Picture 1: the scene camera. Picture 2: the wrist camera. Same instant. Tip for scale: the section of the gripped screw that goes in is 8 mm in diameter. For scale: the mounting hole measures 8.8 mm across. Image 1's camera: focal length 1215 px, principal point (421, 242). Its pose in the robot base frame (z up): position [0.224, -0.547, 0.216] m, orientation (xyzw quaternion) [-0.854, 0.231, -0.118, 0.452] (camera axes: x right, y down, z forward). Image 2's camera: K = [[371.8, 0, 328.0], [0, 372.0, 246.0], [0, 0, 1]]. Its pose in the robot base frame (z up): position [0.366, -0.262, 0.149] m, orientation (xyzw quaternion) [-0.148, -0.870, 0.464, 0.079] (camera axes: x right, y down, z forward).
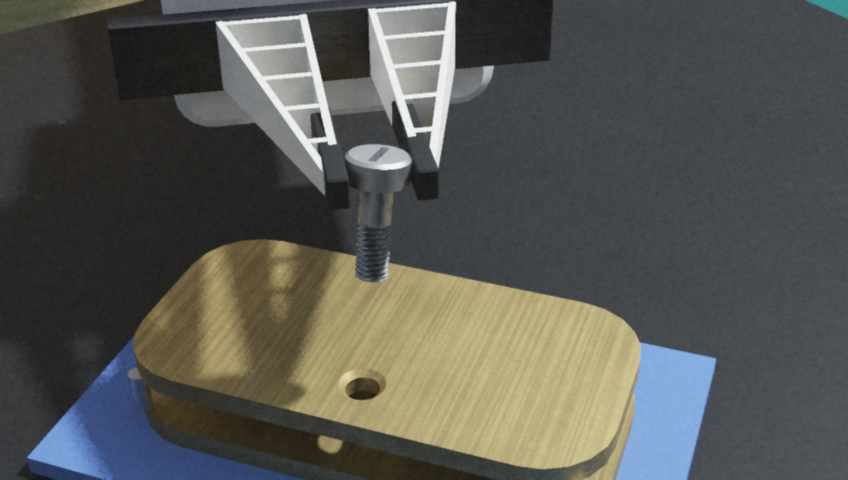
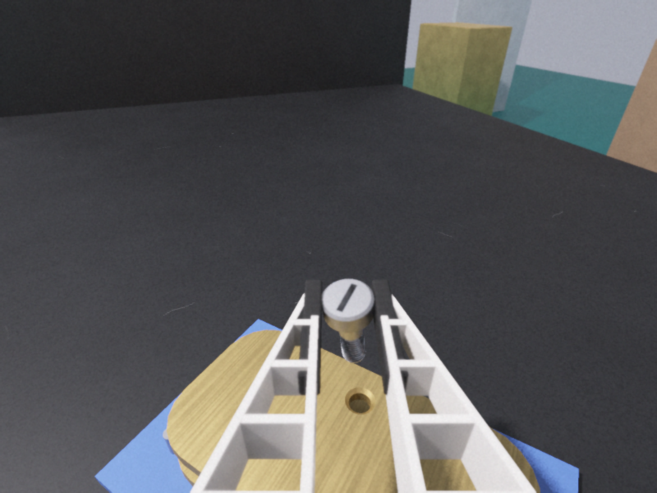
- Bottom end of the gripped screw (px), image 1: (371, 276)
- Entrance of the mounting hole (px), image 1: (362, 384)
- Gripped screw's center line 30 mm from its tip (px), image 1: (378, 156)
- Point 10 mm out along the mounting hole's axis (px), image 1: (360, 352)
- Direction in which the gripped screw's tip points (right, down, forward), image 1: [-0.07, 0.92, 0.40]
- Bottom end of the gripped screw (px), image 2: (354, 353)
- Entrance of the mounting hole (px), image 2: (360, 400)
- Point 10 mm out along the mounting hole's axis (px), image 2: (361, 384)
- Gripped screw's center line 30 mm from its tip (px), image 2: (347, 298)
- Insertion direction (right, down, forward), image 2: [0.00, 0.83, 0.56]
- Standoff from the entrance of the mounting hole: 31 mm
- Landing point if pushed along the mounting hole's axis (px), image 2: (351, 406)
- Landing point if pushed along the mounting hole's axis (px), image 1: (375, 375)
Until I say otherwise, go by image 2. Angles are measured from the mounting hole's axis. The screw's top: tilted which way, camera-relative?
Toward the camera.
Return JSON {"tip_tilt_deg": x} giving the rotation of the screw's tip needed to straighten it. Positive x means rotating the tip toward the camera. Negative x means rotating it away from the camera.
{"tip_tilt_deg": 11}
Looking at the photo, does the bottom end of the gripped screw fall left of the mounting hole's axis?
Yes
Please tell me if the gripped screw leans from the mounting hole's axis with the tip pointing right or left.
Right
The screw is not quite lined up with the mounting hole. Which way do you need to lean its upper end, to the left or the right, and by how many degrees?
To the right, 5°
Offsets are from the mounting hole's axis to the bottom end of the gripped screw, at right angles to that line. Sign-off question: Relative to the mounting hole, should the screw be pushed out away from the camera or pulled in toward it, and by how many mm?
Out away from the camera, 3 mm
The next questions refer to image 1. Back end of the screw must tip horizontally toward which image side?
Left
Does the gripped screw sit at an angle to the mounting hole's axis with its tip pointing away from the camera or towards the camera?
Towards
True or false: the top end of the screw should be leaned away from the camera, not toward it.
False
